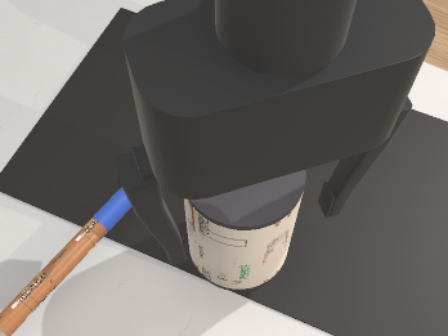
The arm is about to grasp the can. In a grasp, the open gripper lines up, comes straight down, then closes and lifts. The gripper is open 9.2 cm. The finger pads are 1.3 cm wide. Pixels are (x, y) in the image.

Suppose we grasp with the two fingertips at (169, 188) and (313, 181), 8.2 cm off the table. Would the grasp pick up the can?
Yes.
